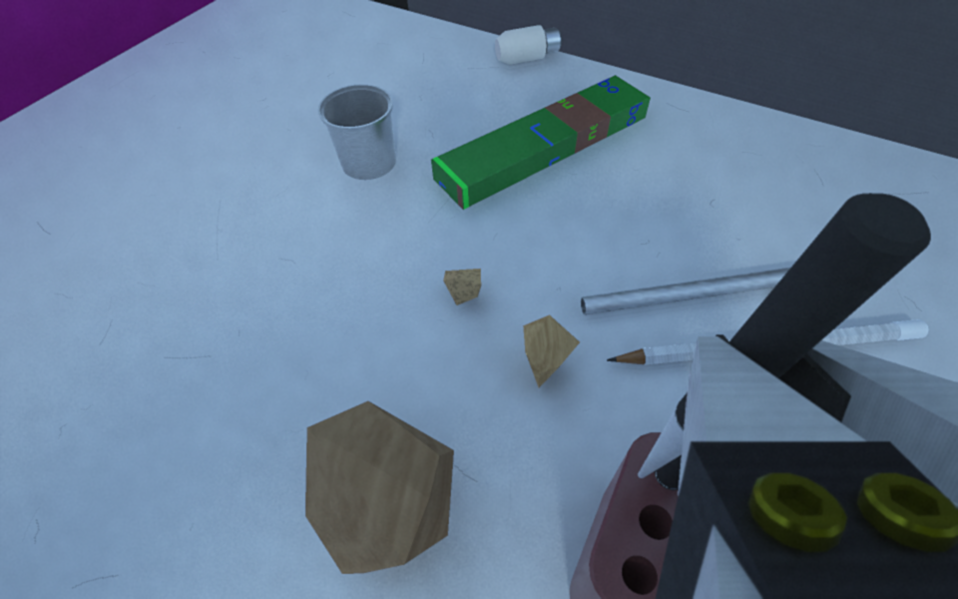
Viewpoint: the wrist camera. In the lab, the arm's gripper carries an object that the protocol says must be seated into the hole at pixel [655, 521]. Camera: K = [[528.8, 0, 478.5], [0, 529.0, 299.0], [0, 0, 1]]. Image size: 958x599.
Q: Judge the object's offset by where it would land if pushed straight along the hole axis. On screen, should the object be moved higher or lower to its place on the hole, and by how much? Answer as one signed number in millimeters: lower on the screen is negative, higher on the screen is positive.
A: -9.9 mm
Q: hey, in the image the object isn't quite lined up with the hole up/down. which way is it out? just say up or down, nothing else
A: up
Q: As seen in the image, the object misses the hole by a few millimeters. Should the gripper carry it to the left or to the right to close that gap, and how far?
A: To the right, 4.5 mm
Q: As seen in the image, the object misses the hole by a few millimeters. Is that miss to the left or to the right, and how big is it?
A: To the left, 4.5 mm
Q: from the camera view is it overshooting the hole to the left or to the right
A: to the left
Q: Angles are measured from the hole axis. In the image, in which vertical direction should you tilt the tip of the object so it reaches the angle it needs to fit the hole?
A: Down
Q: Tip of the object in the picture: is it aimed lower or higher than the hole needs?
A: higher
